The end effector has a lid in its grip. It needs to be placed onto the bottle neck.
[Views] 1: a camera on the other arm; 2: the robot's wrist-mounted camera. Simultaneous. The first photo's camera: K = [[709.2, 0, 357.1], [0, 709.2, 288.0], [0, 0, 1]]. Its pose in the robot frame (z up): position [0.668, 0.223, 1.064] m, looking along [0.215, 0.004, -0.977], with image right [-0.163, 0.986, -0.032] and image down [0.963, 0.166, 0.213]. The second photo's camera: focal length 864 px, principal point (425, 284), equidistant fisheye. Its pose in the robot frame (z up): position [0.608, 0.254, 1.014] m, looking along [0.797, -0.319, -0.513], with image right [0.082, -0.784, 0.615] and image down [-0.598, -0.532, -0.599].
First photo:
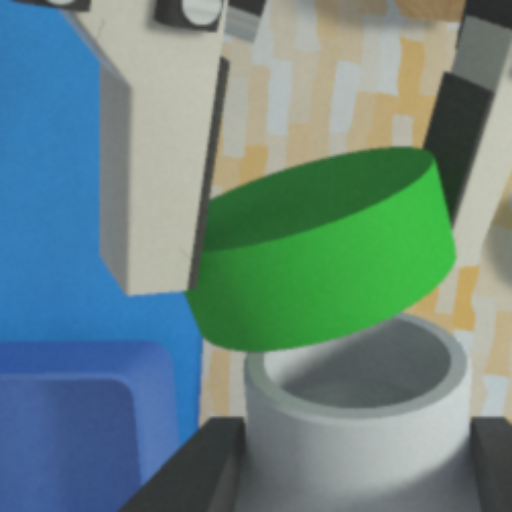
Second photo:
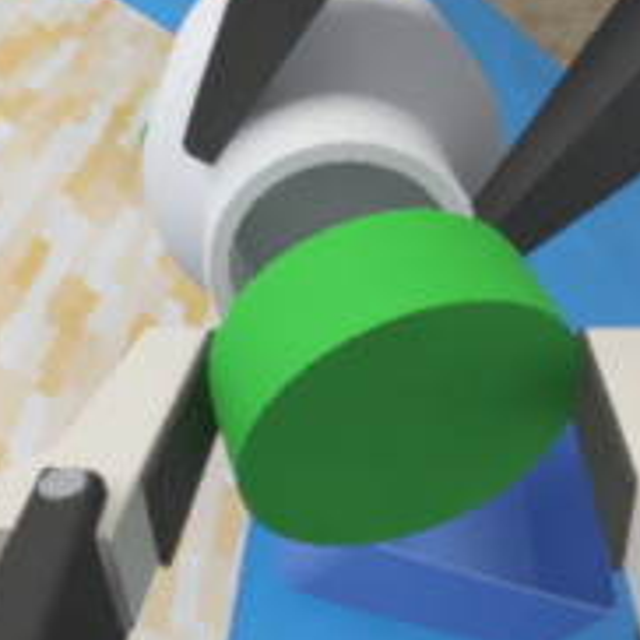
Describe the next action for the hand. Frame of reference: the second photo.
Swing the lid's tail end 10.3° left and 12.1° towards the camera, pivoting on its leading end. Move the lid 2.1 mm left and 5.6 mm towards the camera. Then push it straight on.
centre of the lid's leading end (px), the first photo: (326, 283)
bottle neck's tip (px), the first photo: (357, 355)
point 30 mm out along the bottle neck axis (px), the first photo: (357, 189)
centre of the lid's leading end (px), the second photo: (374, 346)
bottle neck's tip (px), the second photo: (343, 266)
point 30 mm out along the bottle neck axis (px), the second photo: (369, 402)
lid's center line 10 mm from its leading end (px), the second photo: (401, 402)
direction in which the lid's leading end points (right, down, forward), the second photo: [-0.37, -0.65, 0.67]
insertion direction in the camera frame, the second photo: [-0.17, -0.53, 0.83]
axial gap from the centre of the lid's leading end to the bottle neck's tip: 12.5 mm
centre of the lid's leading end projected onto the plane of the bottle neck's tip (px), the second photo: (364, 295)
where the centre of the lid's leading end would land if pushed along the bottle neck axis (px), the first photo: (327, 347)
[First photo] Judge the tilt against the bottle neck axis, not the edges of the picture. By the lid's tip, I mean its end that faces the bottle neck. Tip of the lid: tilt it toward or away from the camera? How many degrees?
Away, 2.5°
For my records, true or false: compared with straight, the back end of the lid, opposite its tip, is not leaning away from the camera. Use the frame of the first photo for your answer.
False
